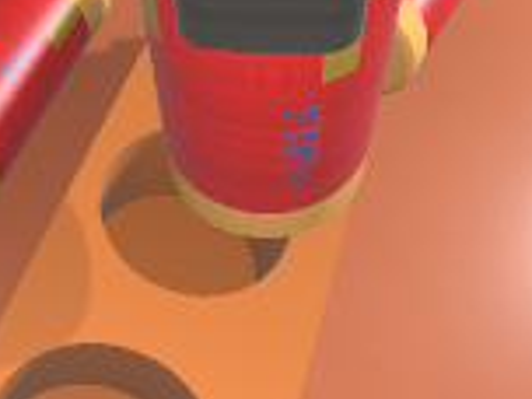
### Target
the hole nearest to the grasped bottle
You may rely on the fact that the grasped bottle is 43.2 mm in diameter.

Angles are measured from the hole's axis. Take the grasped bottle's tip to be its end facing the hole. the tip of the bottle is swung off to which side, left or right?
right
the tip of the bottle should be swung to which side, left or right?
left
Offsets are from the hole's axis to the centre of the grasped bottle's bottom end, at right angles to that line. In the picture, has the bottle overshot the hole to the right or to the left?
It has overshot to the right.
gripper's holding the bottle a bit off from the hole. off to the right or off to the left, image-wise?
to the right
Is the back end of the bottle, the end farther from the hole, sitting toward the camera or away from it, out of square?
Toward the camera
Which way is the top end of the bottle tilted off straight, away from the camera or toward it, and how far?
Toward the camera, 7 degrees
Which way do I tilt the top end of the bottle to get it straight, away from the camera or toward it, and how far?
Away from the camera, 7 degrees
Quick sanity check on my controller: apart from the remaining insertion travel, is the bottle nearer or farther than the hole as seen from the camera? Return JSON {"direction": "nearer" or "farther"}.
{"direction": "farther"}
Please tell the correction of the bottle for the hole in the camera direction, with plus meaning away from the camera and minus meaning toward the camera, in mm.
-6 mm
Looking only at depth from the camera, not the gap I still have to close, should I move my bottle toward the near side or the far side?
Toward the near side.
